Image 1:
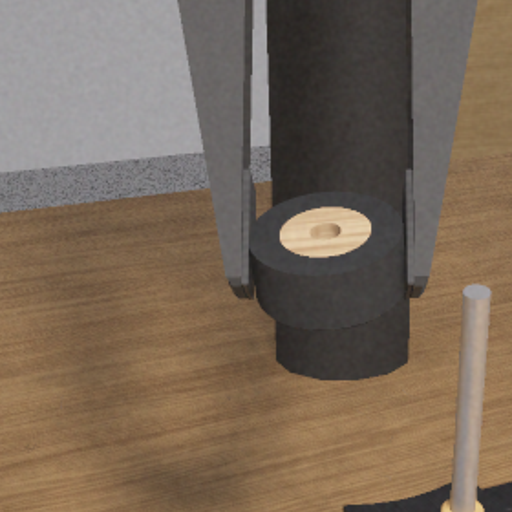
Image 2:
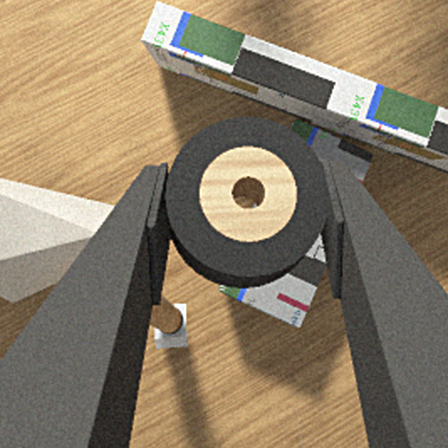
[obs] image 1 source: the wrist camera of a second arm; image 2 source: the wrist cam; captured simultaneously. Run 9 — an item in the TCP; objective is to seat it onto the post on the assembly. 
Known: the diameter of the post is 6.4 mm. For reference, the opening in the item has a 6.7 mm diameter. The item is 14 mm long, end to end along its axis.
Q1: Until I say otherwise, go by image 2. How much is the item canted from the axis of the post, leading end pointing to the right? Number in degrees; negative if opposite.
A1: -5
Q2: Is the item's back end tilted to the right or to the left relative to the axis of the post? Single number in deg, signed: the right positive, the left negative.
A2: +5
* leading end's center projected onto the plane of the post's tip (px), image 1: (332, 315)
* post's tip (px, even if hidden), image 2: (93, 265)
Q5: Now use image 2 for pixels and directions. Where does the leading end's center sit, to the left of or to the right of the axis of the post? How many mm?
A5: right, 32.5 mm
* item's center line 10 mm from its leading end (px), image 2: (246, 198)
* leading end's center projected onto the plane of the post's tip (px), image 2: (243, 218)
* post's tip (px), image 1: (477, 291)
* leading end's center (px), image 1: (331, 287)
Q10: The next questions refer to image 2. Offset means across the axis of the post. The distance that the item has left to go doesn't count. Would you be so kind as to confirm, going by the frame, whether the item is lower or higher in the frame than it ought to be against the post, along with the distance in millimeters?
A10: Higher, 10.6 mm
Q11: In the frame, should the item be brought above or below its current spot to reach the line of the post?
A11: Below
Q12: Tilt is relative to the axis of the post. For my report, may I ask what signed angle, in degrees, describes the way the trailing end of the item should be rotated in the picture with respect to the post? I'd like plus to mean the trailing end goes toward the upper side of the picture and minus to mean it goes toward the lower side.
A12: -3°
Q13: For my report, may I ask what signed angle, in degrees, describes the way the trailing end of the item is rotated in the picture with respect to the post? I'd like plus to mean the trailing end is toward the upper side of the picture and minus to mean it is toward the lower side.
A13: +3°
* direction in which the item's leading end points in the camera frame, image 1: [0.05, 0.83, 0.55]
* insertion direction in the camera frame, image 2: [-0.05, 0.40, 0.92]
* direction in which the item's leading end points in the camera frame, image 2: [-0.14, 0.44, 0.89]
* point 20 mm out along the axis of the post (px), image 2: (72, 250)
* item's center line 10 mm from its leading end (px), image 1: (327, 248)
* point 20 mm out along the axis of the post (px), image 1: (482, 215)
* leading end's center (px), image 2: (242, 211)
